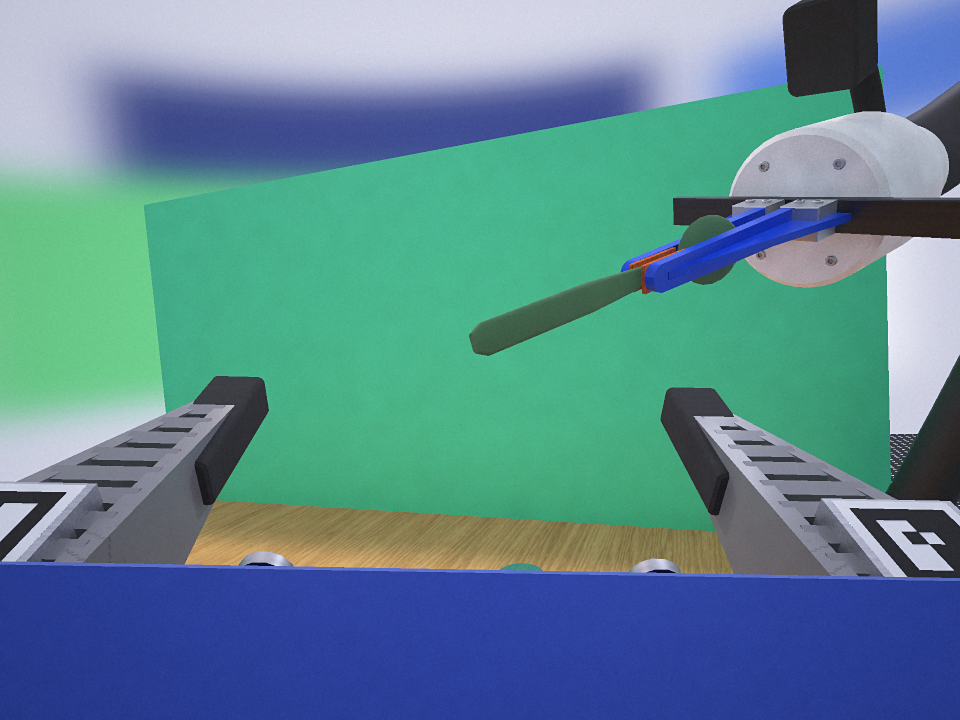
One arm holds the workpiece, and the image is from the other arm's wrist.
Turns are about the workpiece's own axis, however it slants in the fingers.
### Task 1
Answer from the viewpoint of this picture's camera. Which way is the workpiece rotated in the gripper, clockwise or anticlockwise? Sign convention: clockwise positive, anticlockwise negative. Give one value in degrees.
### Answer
-13
